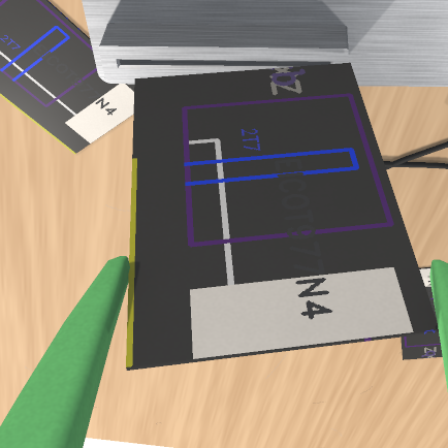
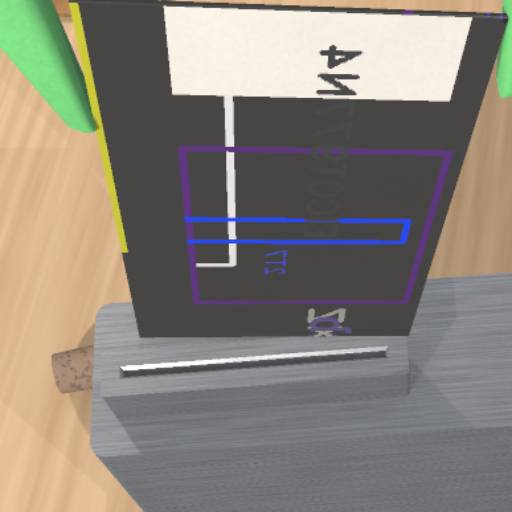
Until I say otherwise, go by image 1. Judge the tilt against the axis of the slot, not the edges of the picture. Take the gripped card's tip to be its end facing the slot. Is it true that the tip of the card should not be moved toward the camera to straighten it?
No

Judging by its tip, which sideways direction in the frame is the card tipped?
Left

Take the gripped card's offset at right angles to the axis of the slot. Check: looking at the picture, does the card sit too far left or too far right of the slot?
Too far right

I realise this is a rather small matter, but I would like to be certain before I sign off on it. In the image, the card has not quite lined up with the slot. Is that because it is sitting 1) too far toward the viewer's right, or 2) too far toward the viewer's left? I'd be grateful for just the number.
1

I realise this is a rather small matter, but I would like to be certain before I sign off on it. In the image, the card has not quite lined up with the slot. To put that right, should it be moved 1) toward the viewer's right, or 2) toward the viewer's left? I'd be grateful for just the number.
2

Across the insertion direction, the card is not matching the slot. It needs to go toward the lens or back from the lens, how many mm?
Back from the lens, 3.4 mm.

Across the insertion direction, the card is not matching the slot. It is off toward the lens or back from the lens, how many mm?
Toward the lens, 3.4 mm.
